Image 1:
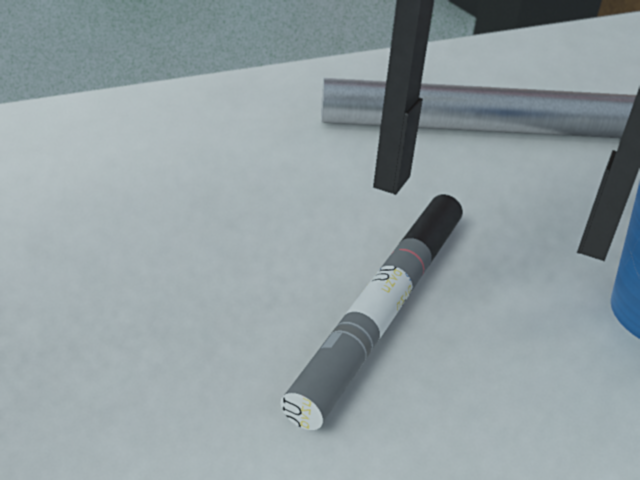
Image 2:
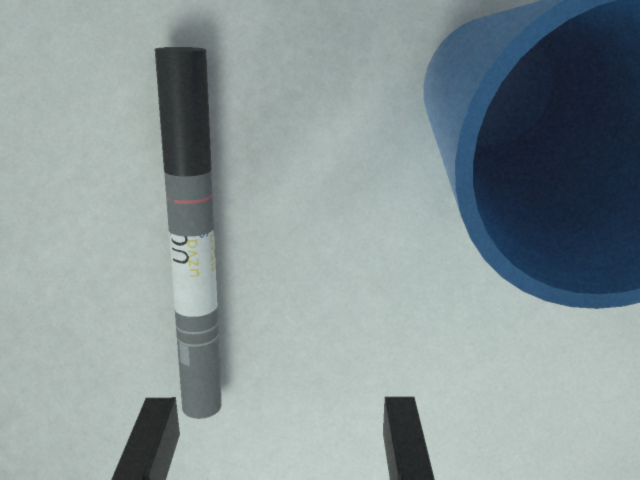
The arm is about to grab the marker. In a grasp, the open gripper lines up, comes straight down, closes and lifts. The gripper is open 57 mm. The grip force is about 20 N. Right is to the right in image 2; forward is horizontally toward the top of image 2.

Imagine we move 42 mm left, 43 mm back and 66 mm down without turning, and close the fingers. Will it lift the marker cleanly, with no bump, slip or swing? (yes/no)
yes

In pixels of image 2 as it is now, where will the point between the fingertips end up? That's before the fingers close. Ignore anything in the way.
(188, 396)

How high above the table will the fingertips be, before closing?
8 mm

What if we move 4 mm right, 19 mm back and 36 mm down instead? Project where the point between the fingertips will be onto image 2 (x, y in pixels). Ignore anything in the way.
(300, 390)

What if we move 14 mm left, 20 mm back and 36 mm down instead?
(246, 394)

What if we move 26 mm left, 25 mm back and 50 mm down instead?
(220, 380)
